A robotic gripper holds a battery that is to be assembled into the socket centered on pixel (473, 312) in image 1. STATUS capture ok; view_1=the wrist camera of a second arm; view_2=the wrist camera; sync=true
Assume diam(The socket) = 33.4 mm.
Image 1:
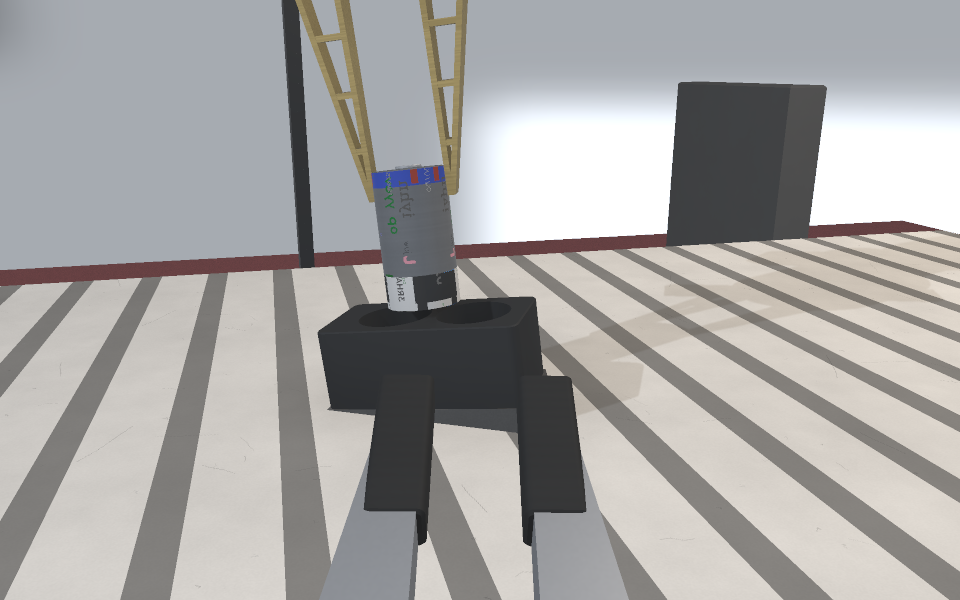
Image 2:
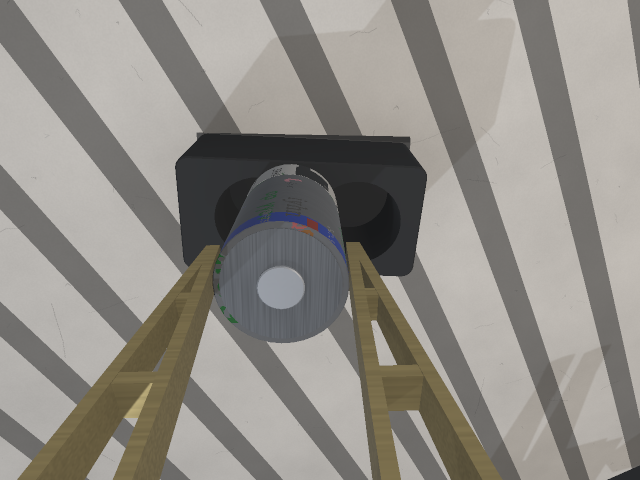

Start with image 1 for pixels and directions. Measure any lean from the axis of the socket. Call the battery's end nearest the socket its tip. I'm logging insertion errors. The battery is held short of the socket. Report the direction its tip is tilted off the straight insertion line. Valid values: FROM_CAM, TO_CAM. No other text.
TO_CAM
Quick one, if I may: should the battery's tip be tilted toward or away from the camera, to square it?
Away
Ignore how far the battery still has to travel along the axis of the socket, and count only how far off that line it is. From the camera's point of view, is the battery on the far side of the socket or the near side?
The far side
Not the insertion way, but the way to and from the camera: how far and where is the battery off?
14.1 mm too far from the camera
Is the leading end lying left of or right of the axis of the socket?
left
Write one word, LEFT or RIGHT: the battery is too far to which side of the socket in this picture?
LEFT
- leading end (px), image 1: (424, 303)
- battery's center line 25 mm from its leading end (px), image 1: (418, 249)
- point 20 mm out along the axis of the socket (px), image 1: (467, 268)
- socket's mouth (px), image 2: (356, 223)
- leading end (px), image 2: (291, 208)
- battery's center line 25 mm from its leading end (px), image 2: (288, 233)
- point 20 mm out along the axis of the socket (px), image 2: (361, 247)
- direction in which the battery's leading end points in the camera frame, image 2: [-0.01, -0.37, 0.93]
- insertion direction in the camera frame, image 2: [-0.01, -0.43, 0.90]
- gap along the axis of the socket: 3.1 mm
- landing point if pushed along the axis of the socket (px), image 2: (292, 205)
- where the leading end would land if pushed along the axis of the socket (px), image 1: (425, 310)
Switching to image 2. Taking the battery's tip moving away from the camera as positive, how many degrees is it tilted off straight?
4°
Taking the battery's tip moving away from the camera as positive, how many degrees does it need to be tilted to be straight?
-4°
